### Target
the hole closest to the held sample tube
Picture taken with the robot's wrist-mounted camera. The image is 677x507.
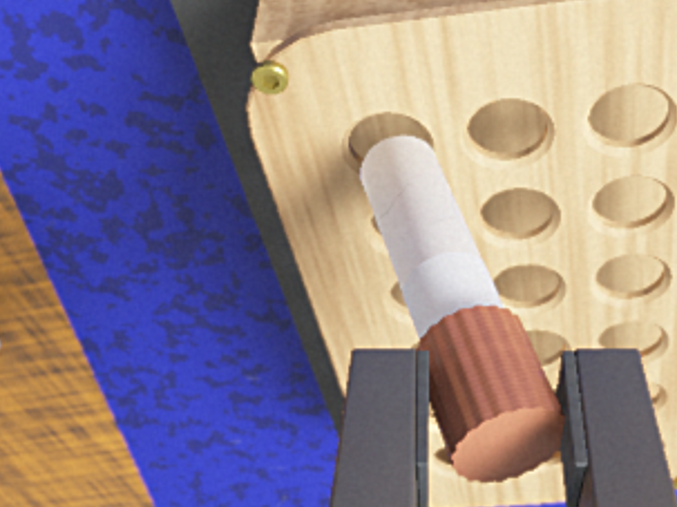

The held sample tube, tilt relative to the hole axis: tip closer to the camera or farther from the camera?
Farther

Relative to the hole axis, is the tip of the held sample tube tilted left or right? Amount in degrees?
Left, 16°

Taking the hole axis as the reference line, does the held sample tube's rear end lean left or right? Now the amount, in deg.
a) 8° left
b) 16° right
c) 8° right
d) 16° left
b
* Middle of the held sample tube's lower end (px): [396, 163]
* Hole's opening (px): [388, 148]
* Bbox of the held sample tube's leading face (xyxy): [362, 135, 429, 189]
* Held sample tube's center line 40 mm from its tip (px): [486, 387]
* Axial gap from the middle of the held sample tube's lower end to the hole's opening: 3.4 mm
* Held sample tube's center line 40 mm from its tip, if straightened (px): [388, 405]
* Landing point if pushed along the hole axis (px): [396, 146]
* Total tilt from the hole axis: 16°
